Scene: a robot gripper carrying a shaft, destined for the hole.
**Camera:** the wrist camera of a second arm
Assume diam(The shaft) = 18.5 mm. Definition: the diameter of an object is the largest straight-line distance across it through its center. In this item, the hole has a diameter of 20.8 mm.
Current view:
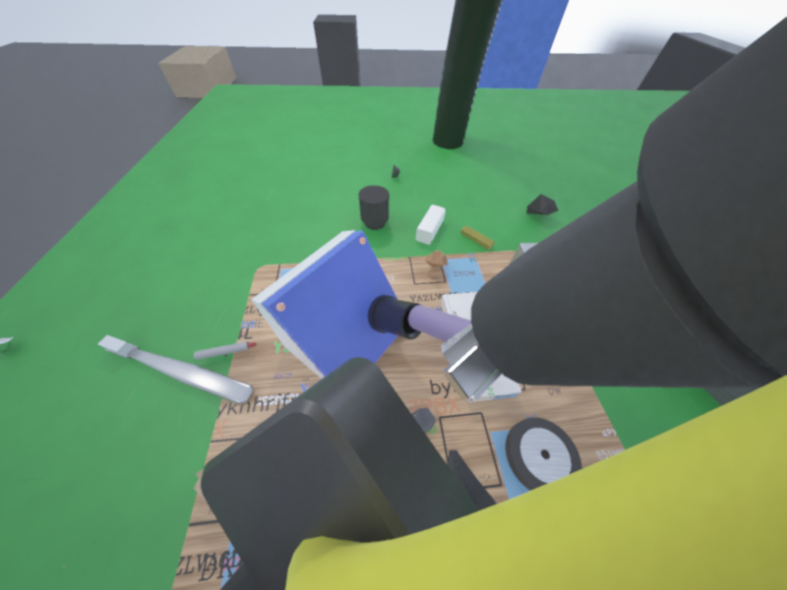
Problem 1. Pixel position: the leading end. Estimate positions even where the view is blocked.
(417, 316)
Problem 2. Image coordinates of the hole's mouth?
(413, 321)
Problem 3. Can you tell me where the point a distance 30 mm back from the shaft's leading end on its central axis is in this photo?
(444, 326)
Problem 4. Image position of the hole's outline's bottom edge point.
(410, 334)
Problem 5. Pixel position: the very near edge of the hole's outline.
(404, 319)
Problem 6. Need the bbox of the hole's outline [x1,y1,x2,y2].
[404, 308, 422, 334]
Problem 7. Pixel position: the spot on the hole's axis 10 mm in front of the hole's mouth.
(423, 323)
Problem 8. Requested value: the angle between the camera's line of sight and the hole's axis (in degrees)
49.5°
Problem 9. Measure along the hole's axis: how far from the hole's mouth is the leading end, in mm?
3.5 mm
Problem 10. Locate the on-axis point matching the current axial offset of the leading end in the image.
(417, 322)
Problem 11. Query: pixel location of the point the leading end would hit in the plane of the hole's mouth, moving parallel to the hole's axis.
(414, 315)
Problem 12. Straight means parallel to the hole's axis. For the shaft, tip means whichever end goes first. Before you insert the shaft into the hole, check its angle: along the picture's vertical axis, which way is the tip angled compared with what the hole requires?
Up
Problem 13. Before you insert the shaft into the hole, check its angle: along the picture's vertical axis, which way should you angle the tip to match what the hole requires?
Down
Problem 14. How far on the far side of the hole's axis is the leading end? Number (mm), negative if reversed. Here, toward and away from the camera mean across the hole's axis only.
-1.3
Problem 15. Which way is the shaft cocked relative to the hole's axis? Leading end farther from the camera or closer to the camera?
Farther
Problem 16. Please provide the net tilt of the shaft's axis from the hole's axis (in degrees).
11.4°
